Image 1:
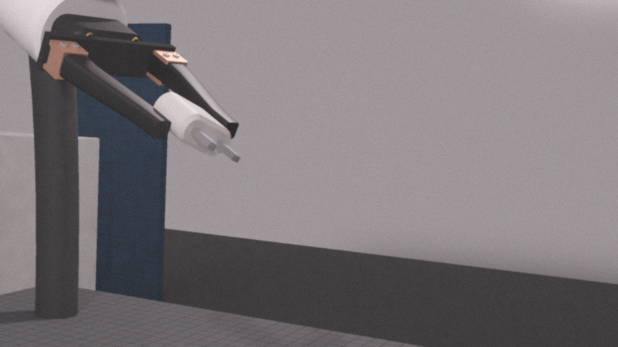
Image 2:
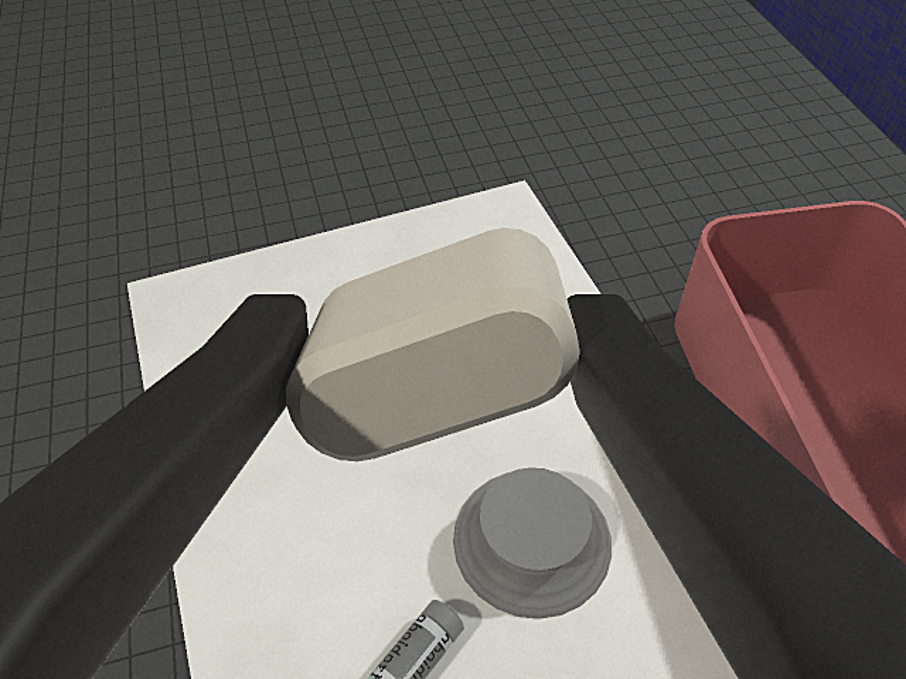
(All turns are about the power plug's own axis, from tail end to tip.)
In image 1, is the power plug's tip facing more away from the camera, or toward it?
toward
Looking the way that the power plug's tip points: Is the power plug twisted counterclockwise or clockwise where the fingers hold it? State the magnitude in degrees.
counterclockwise, 21.1°
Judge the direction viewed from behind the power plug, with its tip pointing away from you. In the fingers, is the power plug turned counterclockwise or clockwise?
counterclockwise
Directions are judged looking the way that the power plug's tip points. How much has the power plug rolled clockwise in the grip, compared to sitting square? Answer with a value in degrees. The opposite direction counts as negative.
-21.1
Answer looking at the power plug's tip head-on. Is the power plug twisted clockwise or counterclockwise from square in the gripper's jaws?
clockwise
